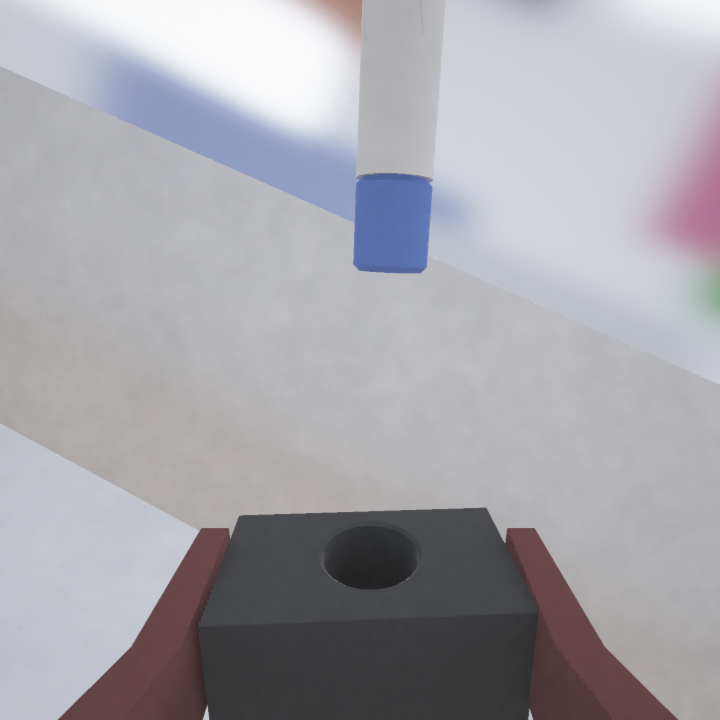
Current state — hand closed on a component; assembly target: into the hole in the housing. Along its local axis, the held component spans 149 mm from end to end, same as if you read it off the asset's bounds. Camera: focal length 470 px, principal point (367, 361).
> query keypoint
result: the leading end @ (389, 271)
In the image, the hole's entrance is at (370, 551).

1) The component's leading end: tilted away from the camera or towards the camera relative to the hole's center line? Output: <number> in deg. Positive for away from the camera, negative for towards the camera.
-2.3

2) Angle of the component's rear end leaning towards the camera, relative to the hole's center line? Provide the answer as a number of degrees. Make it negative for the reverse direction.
-2.3

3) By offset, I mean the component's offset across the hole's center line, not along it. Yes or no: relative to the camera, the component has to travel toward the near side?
No

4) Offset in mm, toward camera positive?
3.3 mm

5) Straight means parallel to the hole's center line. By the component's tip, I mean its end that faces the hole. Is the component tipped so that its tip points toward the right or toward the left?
Its tip points toward the left.

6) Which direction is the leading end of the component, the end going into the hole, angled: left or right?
left

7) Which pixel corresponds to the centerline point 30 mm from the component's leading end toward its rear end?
(399, 77)

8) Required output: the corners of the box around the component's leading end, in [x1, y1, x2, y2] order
[359, 269, 420, 273]

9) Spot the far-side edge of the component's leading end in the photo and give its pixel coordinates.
(388, 270)

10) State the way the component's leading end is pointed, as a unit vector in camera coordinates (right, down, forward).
[-0.04, 0.97, 0.23]

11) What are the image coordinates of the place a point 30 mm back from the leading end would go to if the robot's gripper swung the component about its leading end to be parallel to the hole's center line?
(391, 74)

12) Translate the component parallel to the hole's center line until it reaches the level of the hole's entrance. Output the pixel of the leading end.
(387, 562)
